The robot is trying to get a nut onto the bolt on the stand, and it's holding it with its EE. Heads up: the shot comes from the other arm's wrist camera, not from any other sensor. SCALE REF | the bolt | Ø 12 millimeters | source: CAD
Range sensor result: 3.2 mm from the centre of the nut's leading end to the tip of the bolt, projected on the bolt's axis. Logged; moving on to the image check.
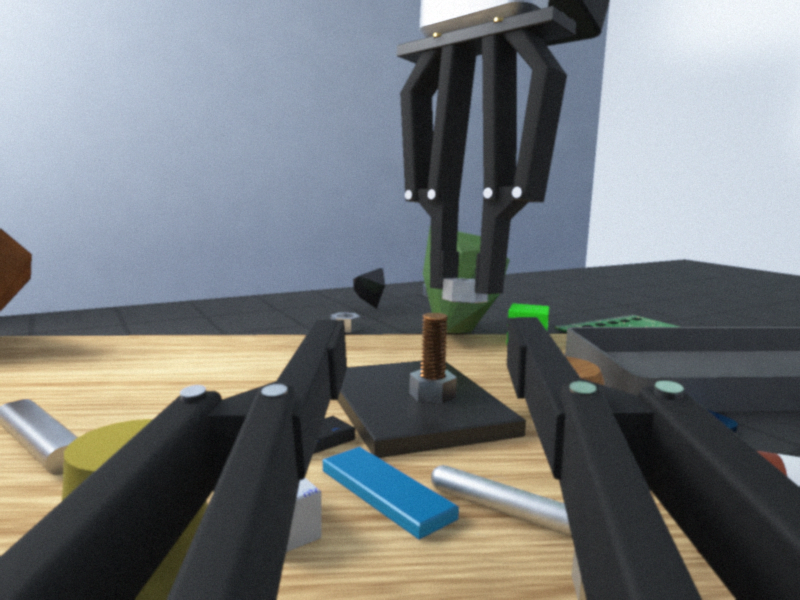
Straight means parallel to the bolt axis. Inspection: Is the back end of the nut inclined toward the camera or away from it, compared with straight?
The back end is inclined 6° away from the camera.
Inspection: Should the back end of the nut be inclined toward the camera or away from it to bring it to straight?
The back end should be inclined 6° toward the camera.
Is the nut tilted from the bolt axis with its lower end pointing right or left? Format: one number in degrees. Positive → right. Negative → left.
-1
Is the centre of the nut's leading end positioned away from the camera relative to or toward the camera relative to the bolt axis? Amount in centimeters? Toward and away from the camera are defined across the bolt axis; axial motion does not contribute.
away, 2.1 cm
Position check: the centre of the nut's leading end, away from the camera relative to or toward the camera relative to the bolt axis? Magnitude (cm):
away, 2.1 cm
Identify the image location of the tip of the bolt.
x=435, y=315
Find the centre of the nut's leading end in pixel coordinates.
x=464, y=300
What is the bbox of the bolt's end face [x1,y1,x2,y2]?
[422, 312, 447, 318]
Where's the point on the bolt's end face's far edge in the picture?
x=435, y=312
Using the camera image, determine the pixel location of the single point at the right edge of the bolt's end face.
x=447, y=316
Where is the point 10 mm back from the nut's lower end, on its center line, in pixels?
x=465, y=280
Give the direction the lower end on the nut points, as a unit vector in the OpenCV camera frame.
[-0.04, 0.99, 0.11]
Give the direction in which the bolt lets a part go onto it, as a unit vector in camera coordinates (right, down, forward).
[-0.02, 0.98, 0.21]
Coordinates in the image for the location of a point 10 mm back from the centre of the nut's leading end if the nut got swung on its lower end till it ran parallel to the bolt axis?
x=465, y=280
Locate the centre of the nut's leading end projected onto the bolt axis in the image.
x=435, y=308
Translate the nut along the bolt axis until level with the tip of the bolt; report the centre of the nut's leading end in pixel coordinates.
x=464, y=306
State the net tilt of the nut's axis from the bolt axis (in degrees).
6 degrees
